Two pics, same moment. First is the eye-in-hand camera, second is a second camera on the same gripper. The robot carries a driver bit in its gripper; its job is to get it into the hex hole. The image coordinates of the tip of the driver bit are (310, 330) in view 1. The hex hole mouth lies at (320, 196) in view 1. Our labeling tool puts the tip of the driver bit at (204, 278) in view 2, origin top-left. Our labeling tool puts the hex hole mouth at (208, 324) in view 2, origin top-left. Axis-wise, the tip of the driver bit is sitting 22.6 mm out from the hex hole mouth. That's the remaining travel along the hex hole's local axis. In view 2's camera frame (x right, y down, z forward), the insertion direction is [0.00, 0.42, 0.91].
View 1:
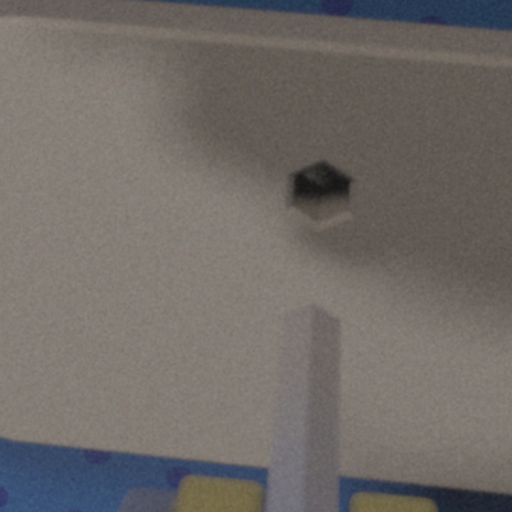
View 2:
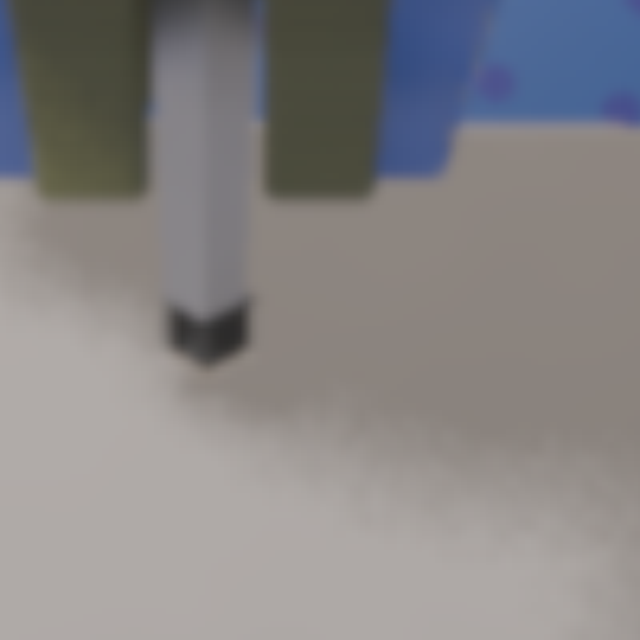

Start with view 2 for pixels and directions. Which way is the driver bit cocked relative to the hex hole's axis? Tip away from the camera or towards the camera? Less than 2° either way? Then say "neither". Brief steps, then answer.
Tip at (204, 278)
30 mm back along its center line: (205, 109)
If it were straight, that would be at (197, 109)
The difference has a component of 0.4 px towards the camera
At about 16.23 px/mm, that's 0.4 / 16.23 = 0.0 mm
Its rear end leans asin(0.0 / 30) = 0° that way
So: neither

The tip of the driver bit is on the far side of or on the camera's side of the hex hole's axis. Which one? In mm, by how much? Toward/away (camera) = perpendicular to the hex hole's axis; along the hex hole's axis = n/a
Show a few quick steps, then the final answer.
View 2: tip at (204, 278), hex hole at (208, 324)
View 1: tip at (310, 330), hex hole at (320, 196)
Let g be the gap along the axis, d the offset away from view 2's camera, and s the offset to the right in view 2
s ≈ -0.1 mm
In view 2 it looks 3.2 mm out along the axis: 0.3 g + 0.95 d = 3.2
In view 1 it looks 12.8 mm out along the axis: 0.41 g - 0.91 d - 0.05 s = 12.8
Solving: g = 22.7 mm, d = -3.8 mm
So: Camera's side, 3.8 mm
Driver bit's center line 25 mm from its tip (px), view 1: (302, 486)
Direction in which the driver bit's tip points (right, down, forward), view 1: [0.09, -0.35, 0.93]
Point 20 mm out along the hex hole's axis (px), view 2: (205, 237)
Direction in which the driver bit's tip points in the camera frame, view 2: [-0.02, 0.42, 0.91]
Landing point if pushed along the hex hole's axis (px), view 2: (208, 373)
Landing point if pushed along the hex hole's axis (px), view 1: (318, 228)
